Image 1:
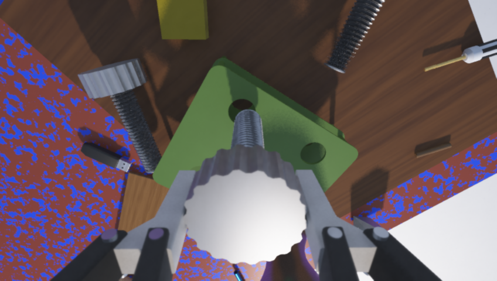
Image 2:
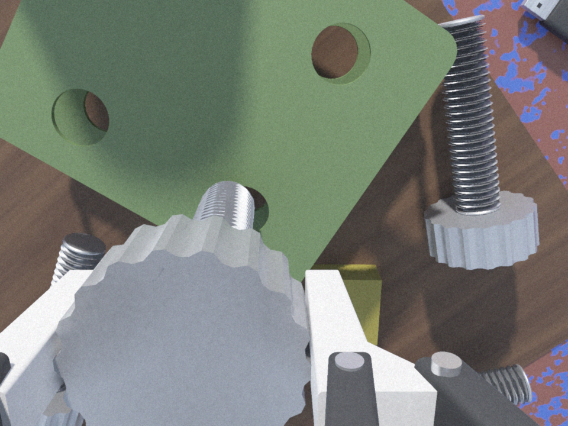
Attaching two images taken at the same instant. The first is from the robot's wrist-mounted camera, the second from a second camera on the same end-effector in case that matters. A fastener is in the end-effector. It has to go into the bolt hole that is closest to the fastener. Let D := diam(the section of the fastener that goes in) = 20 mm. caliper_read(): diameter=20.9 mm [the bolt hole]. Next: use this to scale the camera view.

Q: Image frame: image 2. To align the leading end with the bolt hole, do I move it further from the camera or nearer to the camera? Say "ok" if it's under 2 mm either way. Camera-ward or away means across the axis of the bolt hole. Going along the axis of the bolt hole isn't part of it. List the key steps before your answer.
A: Image 2: leading end at [228, 205], bolt hole at [242, 212]
Image 1: leading end at [248, 121], bolt hole at [242, 112]
Let g be the gap along the axis, d the offset away from image 2's camera, and s the offset to the right in image 2
s ≈ -5.8 mm
In image 2 it looks -1.2 mm out along the axis: 0.32 g + 0.95 d + 0.04 s = -1.2
In image 1 it looks 6.5 mm out along the axis: 0.35 g - 0.91 d - 0.23 s = 6.5
Solving: g = 6.5 mm, d = -3.2 mm
Final answer: Further
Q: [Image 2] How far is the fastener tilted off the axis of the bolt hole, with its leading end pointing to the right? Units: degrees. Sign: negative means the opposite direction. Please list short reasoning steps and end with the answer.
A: Leading end at [228, 205]
50 mm back along its center line: [213, 259]
If it were straight, that would be at [210, 259]
The difference has a component of 3.5 px to the right
At about 3.6 px/mm, that's 3.5 / 3.6 = 1.0 mm
Its rear end leans asin(1.0 / 50) = 1° that way, so its leading end points to the left
Final answer: -1
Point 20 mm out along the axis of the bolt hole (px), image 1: [241, 122]
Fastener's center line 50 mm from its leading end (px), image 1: [247, 155]
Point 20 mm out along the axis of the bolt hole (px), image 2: [237, 230]
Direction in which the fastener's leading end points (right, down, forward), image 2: [-0.02, -0.32, 0.95]
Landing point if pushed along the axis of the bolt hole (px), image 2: [229, 200]
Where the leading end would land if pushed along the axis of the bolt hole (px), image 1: [248, 118]
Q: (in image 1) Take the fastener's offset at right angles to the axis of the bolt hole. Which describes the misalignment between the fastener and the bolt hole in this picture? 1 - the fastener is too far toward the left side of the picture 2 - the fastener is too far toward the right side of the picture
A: 2
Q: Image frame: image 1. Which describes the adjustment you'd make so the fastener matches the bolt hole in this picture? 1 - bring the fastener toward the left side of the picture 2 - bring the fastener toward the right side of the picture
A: 1
